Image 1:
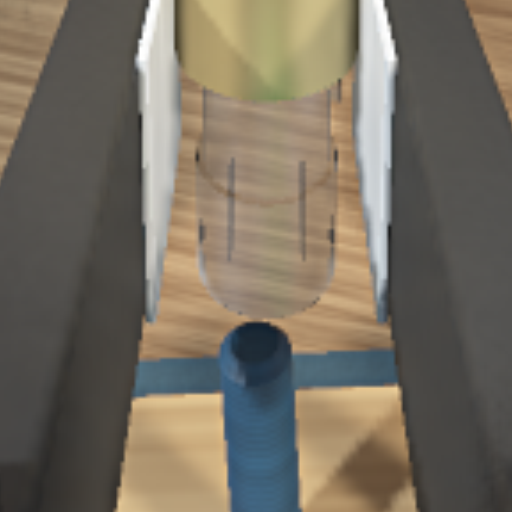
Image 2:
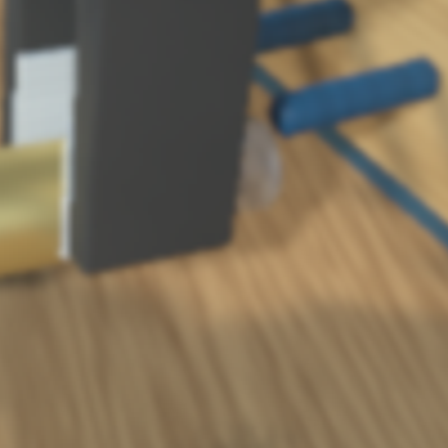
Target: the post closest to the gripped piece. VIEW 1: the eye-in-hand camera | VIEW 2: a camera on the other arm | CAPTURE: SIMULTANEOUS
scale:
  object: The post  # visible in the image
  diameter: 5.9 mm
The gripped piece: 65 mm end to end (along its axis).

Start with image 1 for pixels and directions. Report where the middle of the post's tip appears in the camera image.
[254, 341]

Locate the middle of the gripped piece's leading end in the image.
[266, 261]

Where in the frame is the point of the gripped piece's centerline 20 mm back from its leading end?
[266, 56]

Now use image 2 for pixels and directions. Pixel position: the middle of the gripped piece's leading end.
[259, 162]

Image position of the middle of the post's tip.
[275, 117]

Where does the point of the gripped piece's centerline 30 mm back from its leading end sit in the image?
[46, 202]

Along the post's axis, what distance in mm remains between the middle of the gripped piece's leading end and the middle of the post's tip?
1 mm

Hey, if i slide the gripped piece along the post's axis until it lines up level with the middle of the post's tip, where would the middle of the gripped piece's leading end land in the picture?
[266, 160]

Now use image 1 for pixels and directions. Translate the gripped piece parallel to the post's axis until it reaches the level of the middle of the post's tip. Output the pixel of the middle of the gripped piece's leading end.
[267, 271]

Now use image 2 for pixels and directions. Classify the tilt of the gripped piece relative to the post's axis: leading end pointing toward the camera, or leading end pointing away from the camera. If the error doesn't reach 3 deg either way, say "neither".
neither

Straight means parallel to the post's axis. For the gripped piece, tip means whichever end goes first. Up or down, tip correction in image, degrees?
Up 4°

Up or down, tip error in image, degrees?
Down 4°

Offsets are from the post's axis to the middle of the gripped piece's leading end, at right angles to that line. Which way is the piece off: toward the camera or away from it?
Away from the camera, 5 mm.

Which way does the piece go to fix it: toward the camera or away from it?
Toward the camera, 5 mm.

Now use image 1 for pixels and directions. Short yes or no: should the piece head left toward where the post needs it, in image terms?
Yes

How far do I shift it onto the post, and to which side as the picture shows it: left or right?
1 mm to the left
